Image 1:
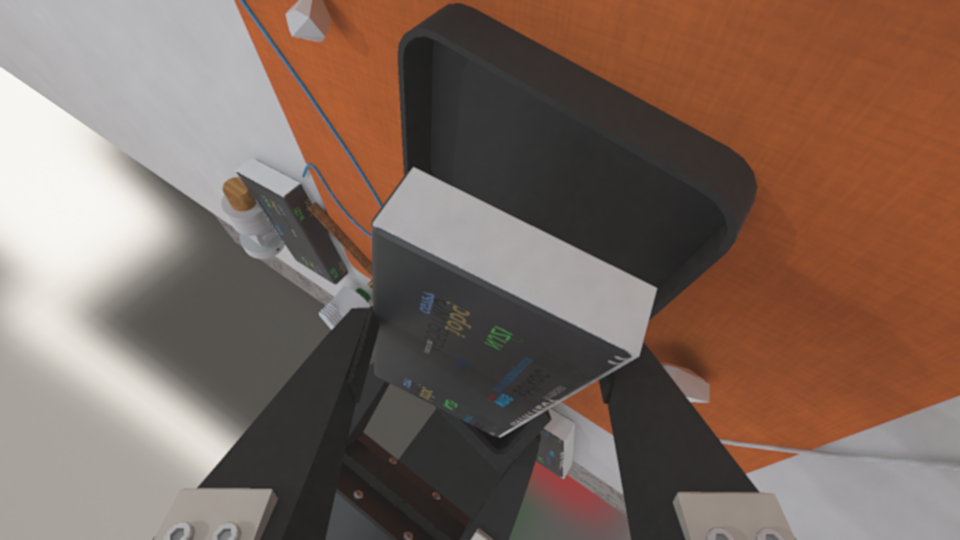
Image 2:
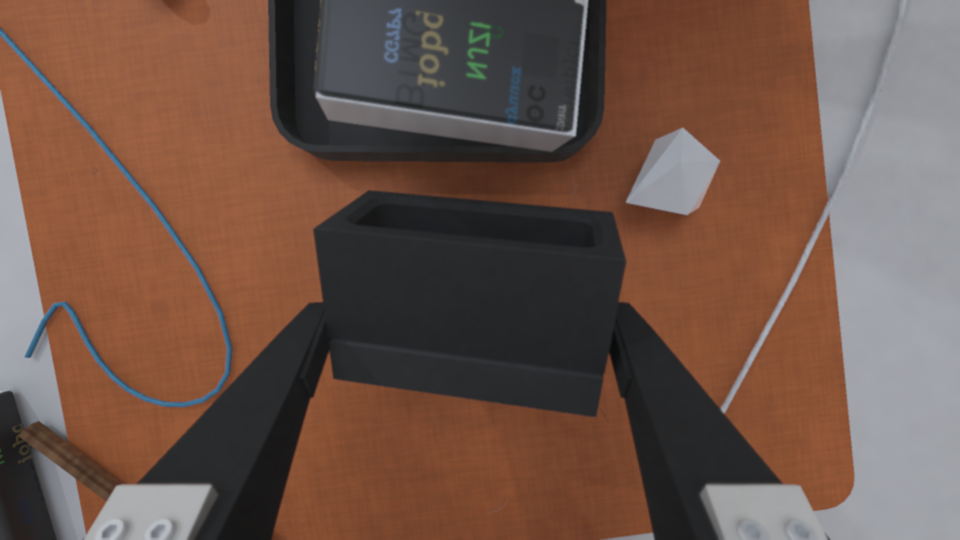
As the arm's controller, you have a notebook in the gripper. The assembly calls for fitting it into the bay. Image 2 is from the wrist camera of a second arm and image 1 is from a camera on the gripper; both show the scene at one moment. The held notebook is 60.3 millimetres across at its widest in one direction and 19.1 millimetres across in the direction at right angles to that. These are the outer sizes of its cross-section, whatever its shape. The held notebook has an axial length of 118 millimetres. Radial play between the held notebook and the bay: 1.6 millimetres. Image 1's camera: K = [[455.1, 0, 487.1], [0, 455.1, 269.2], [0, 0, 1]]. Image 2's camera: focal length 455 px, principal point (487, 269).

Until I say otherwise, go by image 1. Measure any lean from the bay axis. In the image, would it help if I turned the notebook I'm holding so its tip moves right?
Yes

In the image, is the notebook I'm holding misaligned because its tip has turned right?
No

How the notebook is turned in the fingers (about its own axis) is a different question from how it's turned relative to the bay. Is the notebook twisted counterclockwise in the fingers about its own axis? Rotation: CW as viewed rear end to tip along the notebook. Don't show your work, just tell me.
No

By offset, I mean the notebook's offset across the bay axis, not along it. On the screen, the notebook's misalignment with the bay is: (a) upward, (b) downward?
(a) upward

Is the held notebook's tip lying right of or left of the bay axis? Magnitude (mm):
Left, 7.4 mm

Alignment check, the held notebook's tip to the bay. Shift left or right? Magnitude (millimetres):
Right, 7.4 mm

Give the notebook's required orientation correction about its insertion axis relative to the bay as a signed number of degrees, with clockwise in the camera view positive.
19°

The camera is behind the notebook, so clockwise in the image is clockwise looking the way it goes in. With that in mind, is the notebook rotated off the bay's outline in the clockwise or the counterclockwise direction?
It's rotated off in the counterclockwise direction.

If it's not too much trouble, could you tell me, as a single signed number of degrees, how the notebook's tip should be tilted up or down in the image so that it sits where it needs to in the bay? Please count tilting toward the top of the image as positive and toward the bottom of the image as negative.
+19°
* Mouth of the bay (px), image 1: (468, 388)
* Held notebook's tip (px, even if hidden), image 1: (445, 386)
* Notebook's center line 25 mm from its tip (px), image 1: (453, 371)
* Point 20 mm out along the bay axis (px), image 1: (463, 393)
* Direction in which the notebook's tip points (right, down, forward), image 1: [-0.21, 0.45, 0.87]
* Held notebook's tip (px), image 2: (446, 127)
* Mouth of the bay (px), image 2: (476, 218)
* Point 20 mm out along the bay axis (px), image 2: (478, 143)
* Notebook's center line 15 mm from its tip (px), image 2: (452, 66)
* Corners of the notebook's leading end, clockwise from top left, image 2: (313, 96), (573, 135), (550, 151), (325, 119)
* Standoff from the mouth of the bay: 23.9 mm
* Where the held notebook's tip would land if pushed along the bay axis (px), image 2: (446, 219)
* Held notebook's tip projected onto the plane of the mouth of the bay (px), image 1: (453, 381)
